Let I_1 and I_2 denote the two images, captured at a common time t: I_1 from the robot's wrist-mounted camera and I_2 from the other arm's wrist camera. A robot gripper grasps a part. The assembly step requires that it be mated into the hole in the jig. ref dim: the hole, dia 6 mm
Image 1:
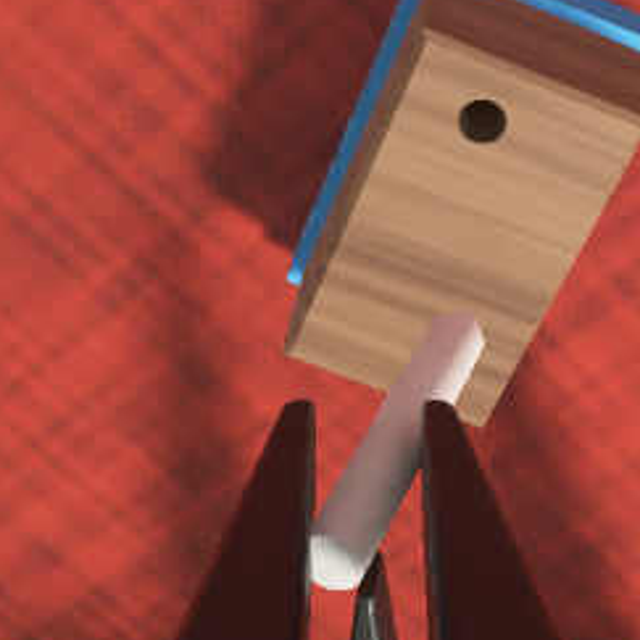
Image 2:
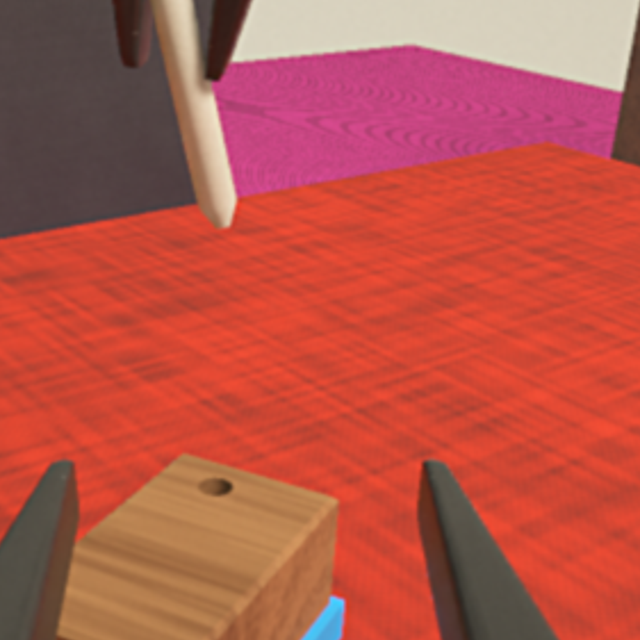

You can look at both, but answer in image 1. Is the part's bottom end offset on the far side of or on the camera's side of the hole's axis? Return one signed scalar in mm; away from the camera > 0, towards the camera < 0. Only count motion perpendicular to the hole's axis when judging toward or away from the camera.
0

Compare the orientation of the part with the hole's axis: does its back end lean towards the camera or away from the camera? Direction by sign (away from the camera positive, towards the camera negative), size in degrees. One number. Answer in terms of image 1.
0.9

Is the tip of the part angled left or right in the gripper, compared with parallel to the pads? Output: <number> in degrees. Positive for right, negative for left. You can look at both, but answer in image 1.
19.7

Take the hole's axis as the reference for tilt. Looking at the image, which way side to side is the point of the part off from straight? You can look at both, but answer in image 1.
Right

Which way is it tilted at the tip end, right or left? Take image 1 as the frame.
right
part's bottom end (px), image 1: [465, 319]
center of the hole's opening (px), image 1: [482, 121]
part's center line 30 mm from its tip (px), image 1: [361, 506]
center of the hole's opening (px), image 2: [215, 486]
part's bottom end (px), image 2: [222, 225]
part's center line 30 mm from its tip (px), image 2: [174, 15]
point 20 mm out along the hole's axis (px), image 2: [218, 378]
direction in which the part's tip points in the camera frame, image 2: [0.21, 0.87, 0.45]
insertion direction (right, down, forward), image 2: [-0.03, 0.88, 0.47]
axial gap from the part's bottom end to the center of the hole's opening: 45 mm
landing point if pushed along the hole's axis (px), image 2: [216, 486]
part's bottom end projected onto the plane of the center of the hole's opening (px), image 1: [483, 122]

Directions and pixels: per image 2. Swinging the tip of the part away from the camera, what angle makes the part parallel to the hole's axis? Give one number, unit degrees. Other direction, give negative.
1.4
